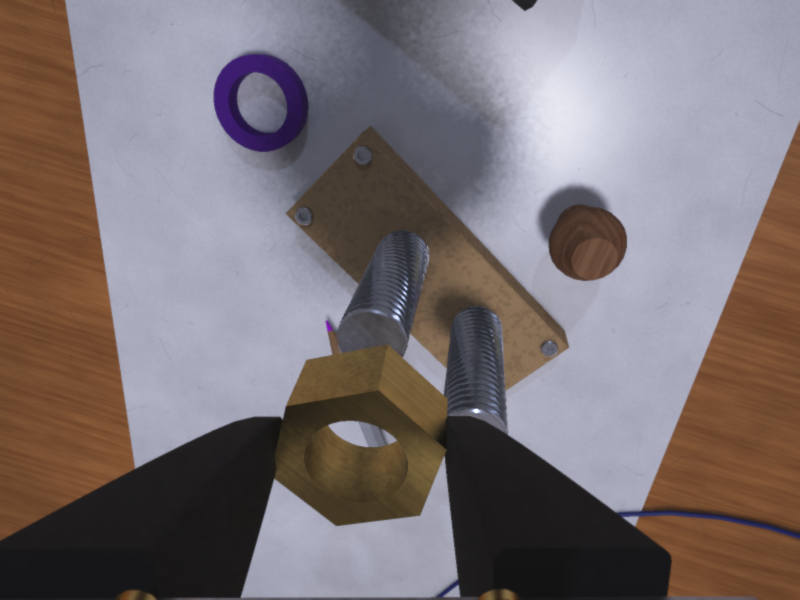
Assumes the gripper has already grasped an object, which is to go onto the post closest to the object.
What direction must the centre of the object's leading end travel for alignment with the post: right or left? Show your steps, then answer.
Leading end at x=367, y=410, post at x=370, y=342
Gap along the axis ≈ 26.3 mm
Pushed straight on, it lands at x=386, y=351
Its miss has a component of 17.6 px right
Scale that way ≈ 3.73 px/mm
Offset = 17.6 / 3.73 = 4.7 mm
Answer: Left
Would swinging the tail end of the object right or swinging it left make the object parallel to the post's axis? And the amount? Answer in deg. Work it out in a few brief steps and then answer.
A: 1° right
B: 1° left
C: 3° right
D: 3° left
Leading end at x=367, y=410
10 mm back along its center line: x=360, y=440
If it were straight, that would be at x=358, y=439
The difference has a component of 2.4 px right
At about 4.75 px/mm, that's 2.4 / 4.75 = 0.5 mm
Its tail end leans asin(0.5 / 10) = 3° that way, so its leading end points left
Answer: D
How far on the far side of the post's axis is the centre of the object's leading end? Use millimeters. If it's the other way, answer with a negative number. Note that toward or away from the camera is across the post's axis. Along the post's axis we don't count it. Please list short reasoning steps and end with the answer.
Leading end at x=367, y=410, post at x=370, y=342
Gap along the axis ≈ 26.3 mm
Pushed straight on, it lands at x=386, y=351
Its miss has a component of 3.7 px to the far side
Scale that way ≈ 3.17 px/mm
Offset = 3.7 / 3.17 = 1.2 mm
Answer: 1.2
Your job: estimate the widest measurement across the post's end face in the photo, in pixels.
67
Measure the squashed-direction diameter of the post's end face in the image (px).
57
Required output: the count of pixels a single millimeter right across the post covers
3.7
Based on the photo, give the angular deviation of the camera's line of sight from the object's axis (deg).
38
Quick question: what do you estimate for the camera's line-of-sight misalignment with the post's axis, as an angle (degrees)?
32
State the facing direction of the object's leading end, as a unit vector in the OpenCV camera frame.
[0.09, -0.44, 0.90]
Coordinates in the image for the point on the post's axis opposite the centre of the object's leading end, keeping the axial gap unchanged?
x=349, y=400
